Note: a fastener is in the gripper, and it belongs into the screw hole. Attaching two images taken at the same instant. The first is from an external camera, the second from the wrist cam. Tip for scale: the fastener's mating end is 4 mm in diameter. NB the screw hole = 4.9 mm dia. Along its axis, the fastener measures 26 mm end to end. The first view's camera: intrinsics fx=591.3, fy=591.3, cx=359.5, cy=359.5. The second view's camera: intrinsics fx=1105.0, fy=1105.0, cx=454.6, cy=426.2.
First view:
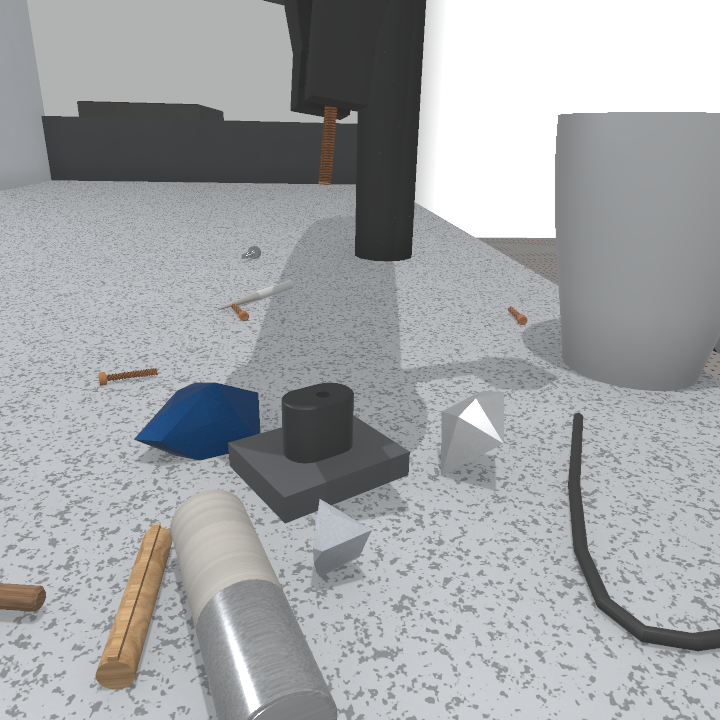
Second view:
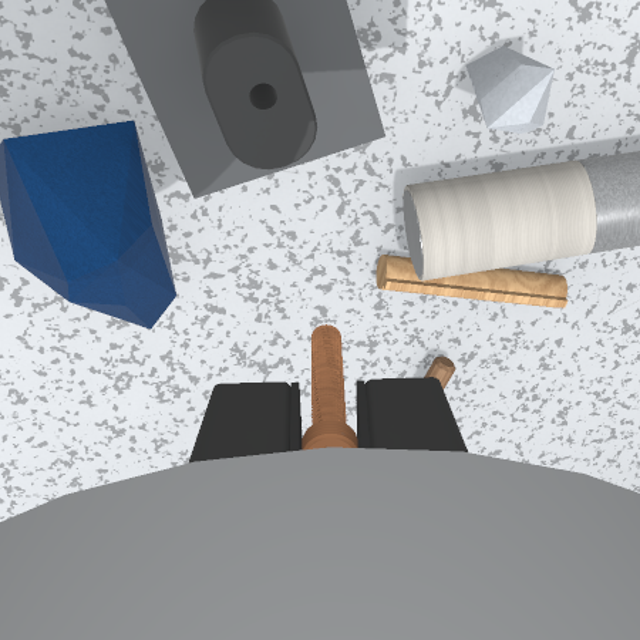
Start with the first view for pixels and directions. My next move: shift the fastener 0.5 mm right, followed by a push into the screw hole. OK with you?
No. That move goes the wrong way. Tilt the fastener's tail end 4.8° left and 9.9° to the near side, pivoting on its leading end. Shift the fastener 0.5 mm left. Then slide it straight in.
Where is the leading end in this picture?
(324, 184)
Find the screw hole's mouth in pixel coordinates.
(323, 394)
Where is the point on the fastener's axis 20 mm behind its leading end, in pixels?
(330, 114)
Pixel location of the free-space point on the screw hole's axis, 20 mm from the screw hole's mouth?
(323, 339)
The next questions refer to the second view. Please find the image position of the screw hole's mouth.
(263, 96)
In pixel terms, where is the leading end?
(326, 337)
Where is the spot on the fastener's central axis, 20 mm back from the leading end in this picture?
(329, 425)
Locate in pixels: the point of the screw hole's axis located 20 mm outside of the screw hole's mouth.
(278, 153)
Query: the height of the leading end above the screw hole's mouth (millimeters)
69.4 mm
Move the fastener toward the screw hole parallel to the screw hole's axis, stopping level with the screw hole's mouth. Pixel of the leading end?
(261, 93)
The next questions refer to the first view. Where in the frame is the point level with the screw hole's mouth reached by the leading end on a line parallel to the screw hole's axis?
(324, 393)
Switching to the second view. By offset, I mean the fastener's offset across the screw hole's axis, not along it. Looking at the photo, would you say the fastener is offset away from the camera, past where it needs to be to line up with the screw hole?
No
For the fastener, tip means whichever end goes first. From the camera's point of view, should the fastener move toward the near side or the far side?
Toward the far side.
